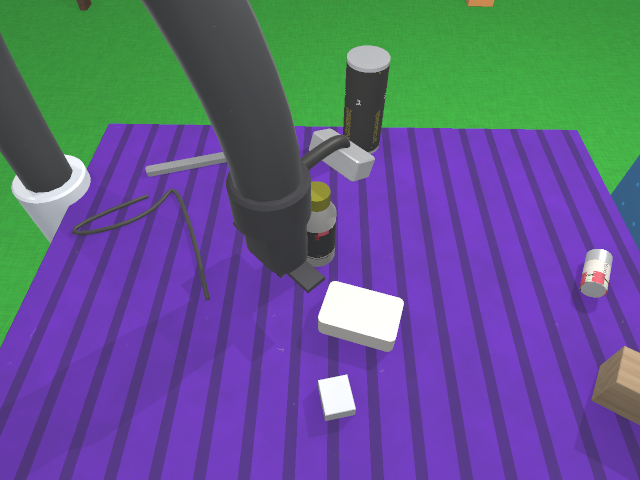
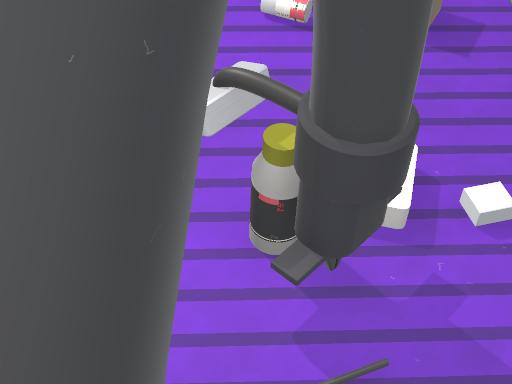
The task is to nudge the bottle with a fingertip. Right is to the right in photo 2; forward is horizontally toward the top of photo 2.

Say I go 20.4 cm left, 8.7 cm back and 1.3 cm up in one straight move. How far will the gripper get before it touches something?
About 5.1 cm
